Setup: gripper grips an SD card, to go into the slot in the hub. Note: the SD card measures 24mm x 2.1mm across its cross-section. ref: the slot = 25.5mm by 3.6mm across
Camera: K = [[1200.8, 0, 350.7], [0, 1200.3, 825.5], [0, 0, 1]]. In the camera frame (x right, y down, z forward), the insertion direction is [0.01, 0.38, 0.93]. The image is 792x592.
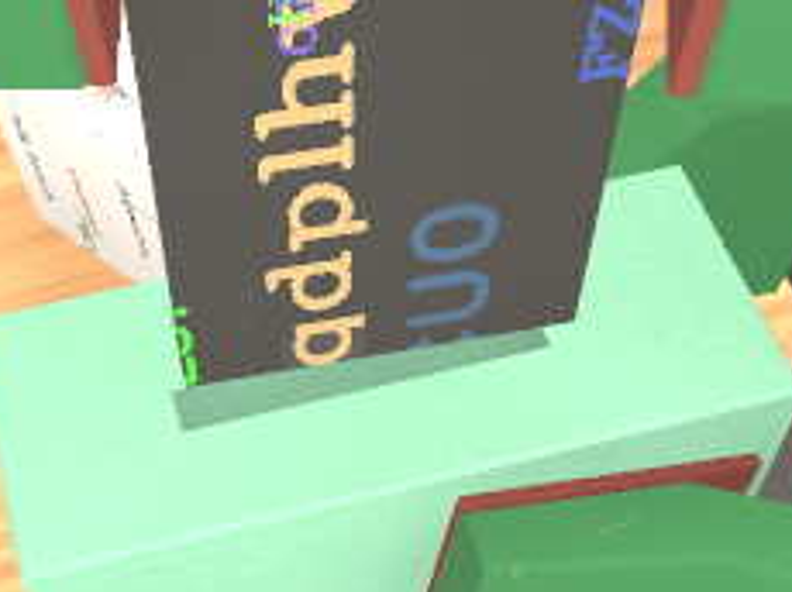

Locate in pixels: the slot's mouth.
x=361, y=368
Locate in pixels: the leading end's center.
x=379, y=344
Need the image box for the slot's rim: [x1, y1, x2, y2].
[170, 308, 550, 432]
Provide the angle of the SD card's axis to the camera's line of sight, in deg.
47.0
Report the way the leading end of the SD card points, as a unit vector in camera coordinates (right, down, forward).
[-0.01, 0.42, 0.91]
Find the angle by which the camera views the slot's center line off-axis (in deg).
43.2
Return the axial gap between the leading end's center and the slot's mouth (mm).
6.6
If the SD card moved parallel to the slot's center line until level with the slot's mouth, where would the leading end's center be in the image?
x=378, y=419
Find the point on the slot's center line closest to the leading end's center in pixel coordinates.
x=361, y=291
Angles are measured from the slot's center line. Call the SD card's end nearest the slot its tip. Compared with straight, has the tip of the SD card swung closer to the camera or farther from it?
closer
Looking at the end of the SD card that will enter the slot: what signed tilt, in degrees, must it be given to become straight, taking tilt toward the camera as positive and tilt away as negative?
-2.8°
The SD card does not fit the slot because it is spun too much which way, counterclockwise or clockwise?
clockwise
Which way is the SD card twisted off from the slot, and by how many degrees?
Clockwise, 2.7°
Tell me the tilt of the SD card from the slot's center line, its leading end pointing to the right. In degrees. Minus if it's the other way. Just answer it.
-0.9
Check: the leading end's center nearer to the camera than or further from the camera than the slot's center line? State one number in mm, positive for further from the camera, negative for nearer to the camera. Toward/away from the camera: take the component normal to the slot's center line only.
-4.2
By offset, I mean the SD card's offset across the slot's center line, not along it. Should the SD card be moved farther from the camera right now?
Yes
